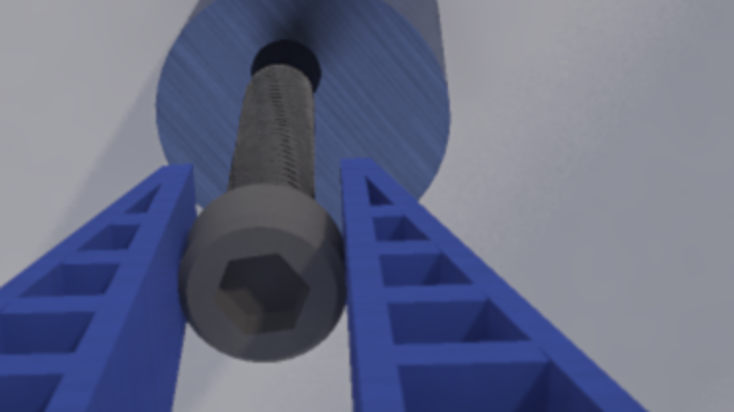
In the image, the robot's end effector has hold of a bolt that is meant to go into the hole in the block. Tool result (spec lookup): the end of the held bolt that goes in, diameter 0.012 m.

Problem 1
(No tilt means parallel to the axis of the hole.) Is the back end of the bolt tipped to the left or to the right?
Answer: right
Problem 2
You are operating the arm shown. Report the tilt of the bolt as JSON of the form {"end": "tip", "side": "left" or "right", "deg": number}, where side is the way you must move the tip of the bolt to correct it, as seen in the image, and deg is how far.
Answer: {"end": "tip", "side": "right", "deg": 3}
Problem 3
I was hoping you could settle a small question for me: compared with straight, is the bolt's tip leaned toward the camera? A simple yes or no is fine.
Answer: No
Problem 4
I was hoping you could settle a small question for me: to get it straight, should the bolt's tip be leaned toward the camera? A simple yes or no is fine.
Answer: Yes
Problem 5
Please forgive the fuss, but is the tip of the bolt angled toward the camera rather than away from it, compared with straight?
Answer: No
